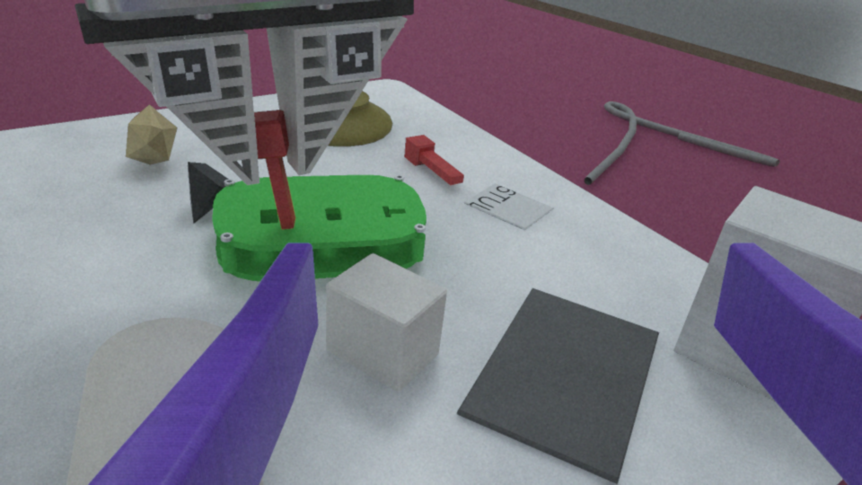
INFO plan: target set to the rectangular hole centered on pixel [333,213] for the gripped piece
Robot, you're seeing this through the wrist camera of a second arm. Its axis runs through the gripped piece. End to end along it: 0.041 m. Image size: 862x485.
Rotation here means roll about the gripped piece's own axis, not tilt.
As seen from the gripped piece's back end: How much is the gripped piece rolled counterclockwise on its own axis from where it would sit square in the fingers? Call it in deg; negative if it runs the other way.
-23
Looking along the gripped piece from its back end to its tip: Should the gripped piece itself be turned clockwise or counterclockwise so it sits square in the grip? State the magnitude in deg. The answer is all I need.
counterclockwise, 23 degrees
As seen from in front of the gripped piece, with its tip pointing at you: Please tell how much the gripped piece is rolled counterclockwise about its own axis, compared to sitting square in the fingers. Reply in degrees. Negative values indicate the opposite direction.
23
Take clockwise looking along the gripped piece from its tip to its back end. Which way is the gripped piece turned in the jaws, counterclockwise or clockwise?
counterclockwise
